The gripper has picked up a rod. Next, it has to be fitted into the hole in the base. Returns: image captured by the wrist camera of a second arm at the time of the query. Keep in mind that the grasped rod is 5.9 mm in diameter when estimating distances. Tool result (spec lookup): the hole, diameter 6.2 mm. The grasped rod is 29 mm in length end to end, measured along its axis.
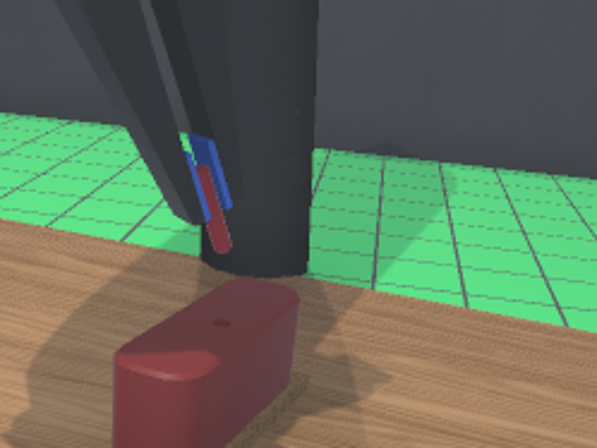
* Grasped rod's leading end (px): (223, 250)
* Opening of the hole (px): (221, 323)
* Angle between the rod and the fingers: 0.0 degrees
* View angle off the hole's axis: 68.0 degrees
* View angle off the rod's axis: 61.8 degrees
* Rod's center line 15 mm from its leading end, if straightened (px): (227, 203)
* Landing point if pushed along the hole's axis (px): (218, 320)
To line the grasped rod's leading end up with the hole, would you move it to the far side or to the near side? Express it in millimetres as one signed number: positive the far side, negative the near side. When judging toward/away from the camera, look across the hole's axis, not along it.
-2.6
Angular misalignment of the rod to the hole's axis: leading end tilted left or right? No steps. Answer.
Right
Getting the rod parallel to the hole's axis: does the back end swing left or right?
Right
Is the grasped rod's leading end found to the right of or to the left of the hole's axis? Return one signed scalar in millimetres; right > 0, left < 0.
-1.0
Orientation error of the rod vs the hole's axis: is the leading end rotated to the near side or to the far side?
Far side
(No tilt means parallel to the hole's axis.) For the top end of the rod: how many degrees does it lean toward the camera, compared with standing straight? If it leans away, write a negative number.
+12.8°
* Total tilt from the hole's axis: 23.1 degrees
